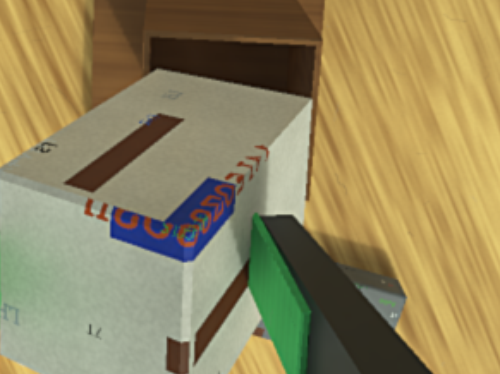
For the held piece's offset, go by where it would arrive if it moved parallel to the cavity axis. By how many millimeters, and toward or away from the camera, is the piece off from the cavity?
3 mm away from the camera.

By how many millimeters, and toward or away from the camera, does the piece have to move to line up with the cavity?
3 mm toward the camera.

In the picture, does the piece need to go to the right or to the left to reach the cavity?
It needs to go to the right.

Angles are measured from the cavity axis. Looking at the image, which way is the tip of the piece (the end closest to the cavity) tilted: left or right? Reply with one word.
right

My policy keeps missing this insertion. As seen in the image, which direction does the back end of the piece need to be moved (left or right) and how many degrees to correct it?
Right, 24 degrees

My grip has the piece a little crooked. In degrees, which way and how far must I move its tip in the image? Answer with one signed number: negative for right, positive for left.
24°

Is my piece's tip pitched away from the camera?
Yes.
